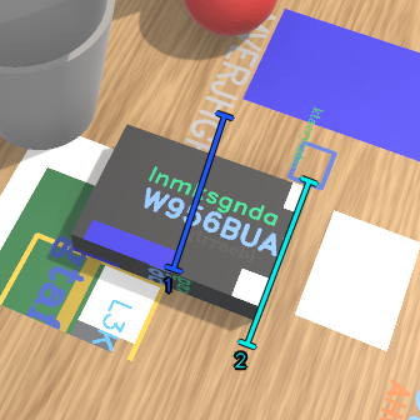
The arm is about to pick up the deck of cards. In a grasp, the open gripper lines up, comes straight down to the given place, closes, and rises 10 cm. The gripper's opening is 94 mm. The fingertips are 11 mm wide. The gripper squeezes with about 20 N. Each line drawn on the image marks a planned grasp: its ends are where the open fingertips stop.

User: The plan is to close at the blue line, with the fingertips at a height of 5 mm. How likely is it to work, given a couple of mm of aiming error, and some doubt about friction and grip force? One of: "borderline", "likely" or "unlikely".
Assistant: unlikely
